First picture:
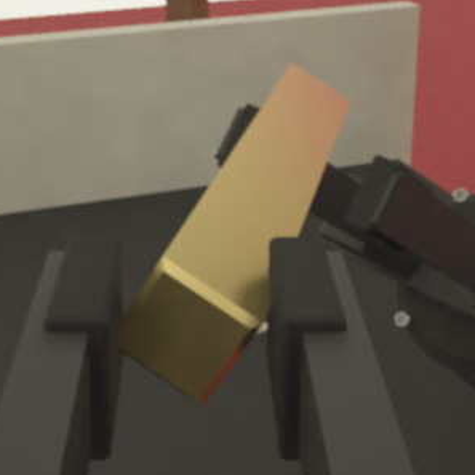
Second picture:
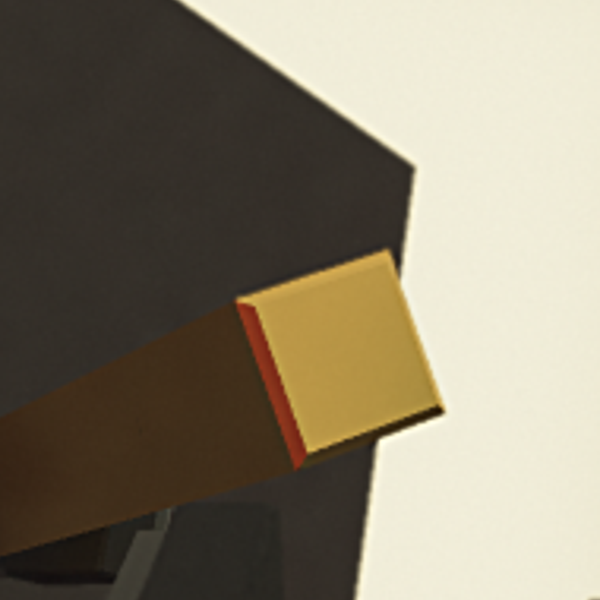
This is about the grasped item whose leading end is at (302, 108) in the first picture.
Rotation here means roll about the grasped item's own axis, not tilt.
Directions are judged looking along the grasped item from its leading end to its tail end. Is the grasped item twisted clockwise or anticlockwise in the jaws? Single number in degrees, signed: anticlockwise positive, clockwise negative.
+31.0

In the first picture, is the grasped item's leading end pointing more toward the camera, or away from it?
Away
